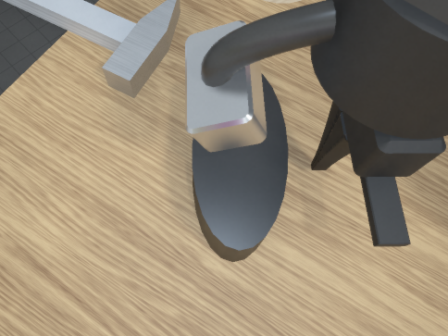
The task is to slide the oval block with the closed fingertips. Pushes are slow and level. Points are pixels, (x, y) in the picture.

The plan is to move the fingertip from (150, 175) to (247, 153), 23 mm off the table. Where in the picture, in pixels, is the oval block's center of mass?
(237, 159)

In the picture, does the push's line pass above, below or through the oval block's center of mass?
Through it

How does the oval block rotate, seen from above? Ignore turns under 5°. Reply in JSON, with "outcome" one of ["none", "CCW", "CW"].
{"outcome": "none"}
